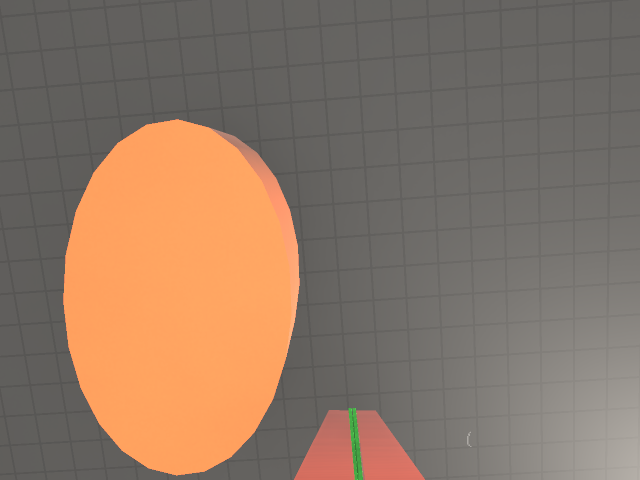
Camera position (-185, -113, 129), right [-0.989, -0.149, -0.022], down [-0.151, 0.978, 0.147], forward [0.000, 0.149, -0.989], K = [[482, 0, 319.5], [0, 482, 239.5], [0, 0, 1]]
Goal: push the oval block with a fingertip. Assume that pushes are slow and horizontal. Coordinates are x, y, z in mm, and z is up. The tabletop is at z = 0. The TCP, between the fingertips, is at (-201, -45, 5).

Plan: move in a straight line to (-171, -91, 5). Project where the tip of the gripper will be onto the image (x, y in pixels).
(264, 242)

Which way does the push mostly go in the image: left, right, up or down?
up

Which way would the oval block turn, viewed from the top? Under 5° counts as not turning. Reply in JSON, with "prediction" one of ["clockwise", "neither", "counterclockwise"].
{"prediction": "counterclockwise"}
